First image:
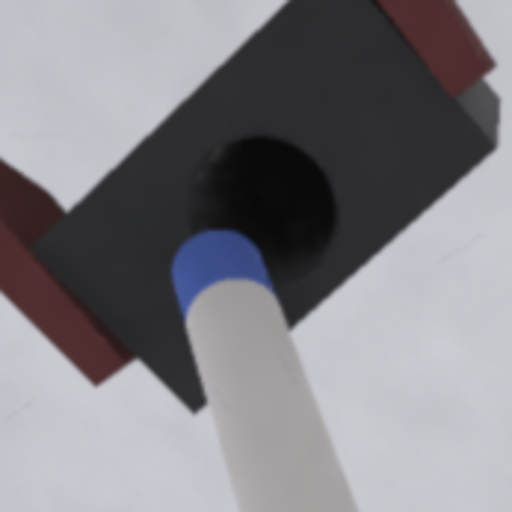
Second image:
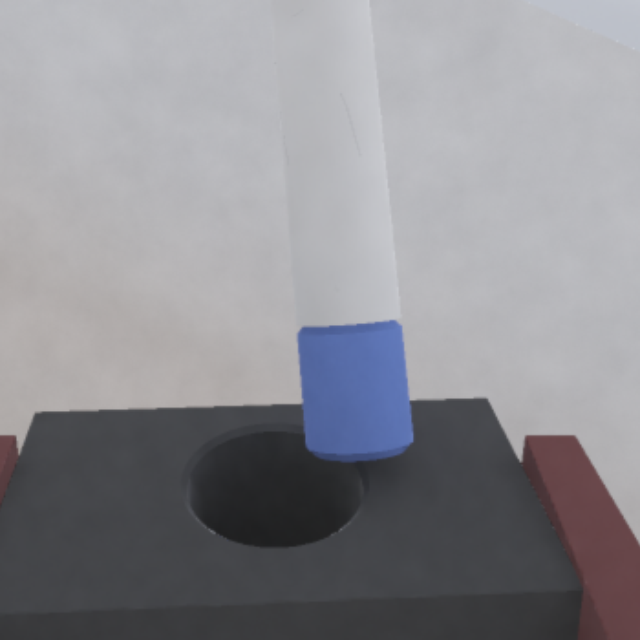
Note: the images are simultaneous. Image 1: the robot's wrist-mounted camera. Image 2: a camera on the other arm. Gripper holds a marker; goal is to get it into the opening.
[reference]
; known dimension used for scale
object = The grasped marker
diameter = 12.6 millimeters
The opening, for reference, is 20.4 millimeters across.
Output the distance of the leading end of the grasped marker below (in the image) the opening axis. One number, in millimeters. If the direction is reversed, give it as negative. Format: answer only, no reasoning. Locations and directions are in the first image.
7.6

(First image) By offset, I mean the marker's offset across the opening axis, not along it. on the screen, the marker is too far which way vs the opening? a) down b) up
a

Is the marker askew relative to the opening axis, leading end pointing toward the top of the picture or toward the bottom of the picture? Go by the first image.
Up

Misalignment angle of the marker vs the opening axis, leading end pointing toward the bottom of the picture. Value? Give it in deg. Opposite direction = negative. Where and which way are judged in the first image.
-17

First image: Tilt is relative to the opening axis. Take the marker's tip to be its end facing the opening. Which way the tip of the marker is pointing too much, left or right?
It points too much to the left.
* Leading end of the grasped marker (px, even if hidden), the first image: (216, 267)
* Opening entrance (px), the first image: (263, 210)
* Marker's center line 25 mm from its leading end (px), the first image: (247, 360)
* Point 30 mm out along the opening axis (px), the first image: (222, 255)
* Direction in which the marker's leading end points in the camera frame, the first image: [-0.32, -0.60, 0.73]
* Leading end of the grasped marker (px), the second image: (360, 450)
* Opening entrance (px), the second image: (274, 478)
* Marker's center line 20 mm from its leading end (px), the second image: (344, 278)
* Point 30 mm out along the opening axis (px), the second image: (274, 238)
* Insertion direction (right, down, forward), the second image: [0.00, 0.96, 0.27]
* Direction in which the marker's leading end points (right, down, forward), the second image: [0.08, 0.98, -0.16]
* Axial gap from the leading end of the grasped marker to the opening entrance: 2.4 mm
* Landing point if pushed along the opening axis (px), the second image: (359, 468)
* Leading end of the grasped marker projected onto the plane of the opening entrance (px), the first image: (219, 263)

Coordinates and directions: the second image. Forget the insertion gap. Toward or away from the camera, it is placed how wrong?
Too far away from the camera

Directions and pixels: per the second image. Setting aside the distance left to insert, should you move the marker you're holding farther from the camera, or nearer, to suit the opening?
Nearer
